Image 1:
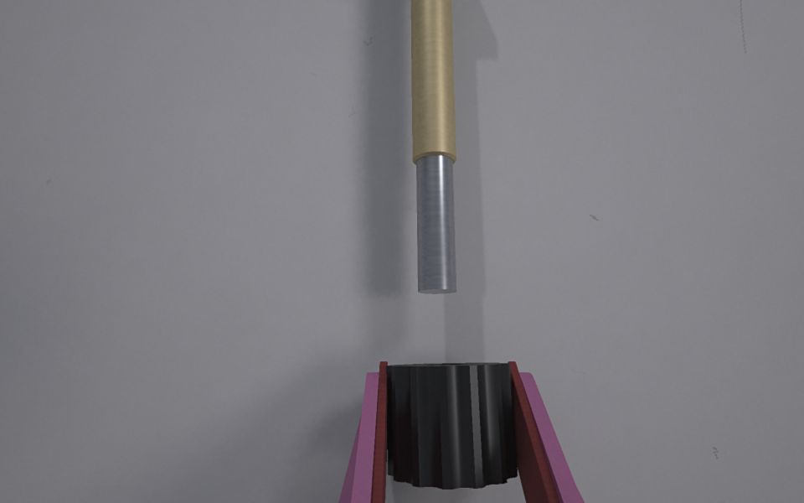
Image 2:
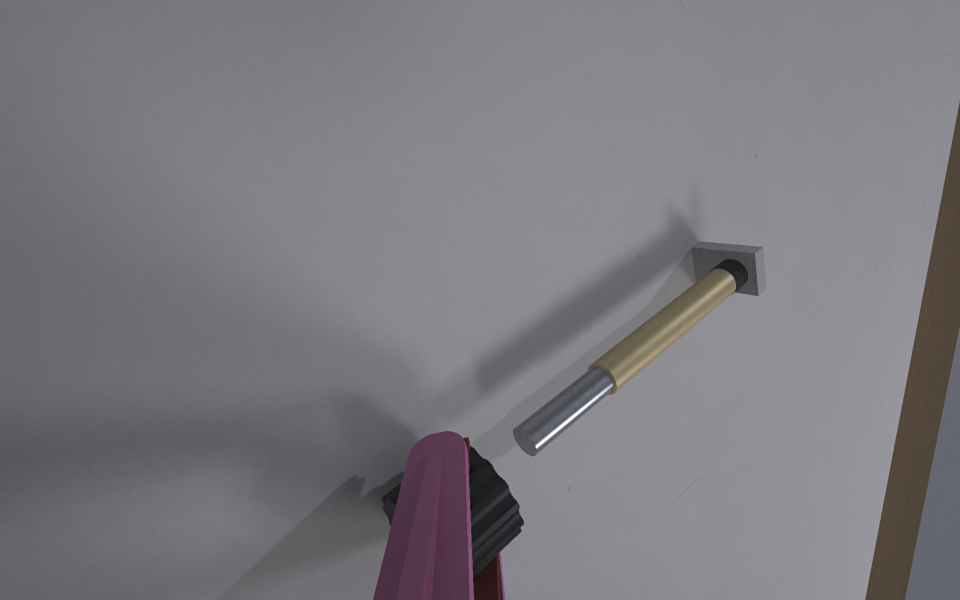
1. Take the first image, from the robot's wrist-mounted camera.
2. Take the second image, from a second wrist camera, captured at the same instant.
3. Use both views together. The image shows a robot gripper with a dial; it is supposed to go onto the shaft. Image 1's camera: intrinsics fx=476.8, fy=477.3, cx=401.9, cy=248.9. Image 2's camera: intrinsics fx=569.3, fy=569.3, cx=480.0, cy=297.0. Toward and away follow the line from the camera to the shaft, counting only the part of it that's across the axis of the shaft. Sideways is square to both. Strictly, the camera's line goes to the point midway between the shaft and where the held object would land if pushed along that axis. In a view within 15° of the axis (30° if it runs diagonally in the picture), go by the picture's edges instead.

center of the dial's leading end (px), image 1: (447, 364)
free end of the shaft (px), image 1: (437, 291)
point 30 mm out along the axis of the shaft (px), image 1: (440, 435)
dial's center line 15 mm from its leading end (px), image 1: (450, 439)
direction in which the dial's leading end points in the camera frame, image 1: [-0.02, -0.98, 0.21]
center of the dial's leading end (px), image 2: (485, 487)
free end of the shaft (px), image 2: (524, 441)
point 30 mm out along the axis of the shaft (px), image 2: (432, 516)
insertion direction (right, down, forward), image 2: [0.74, -0.44, 0.50]
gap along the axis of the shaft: 16 mm
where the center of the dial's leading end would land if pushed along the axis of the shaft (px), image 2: (530, 449)
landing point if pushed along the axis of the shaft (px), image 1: (445, 290)
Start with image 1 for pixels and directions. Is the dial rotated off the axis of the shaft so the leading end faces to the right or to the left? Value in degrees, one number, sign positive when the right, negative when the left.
-1
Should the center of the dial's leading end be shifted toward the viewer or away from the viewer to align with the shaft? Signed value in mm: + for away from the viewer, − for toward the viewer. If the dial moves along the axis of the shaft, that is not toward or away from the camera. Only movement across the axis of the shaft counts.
2
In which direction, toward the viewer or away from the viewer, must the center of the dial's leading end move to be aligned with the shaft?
away
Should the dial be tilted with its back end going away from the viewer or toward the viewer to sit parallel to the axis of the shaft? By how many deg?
0°
